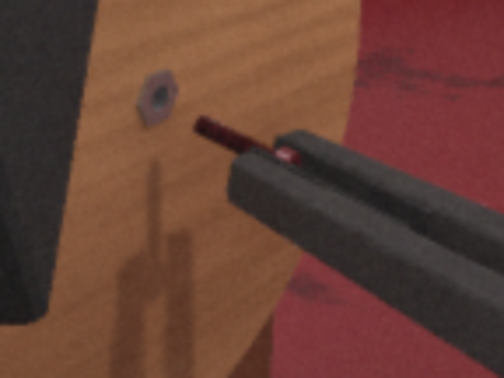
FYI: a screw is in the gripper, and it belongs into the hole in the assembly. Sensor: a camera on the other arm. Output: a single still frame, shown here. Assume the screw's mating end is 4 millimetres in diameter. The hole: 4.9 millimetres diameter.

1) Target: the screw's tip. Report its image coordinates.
(199,123)

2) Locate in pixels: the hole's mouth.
(160,97)

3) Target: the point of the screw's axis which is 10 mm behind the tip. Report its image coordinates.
(241,145)

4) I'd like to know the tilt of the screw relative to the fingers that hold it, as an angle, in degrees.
2 degrees

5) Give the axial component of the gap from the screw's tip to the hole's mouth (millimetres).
9.8 mm

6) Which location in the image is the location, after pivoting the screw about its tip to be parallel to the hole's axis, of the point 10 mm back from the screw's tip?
(241,138)

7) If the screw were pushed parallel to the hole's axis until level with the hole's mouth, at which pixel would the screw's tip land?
(159,110)

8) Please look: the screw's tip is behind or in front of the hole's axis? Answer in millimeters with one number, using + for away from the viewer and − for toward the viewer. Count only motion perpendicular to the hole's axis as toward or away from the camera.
1.3

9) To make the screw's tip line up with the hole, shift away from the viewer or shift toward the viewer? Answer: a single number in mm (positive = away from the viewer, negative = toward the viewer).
-1.3

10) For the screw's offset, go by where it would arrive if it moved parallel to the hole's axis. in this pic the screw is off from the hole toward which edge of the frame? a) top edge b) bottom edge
b

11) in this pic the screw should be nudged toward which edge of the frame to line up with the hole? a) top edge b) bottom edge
a
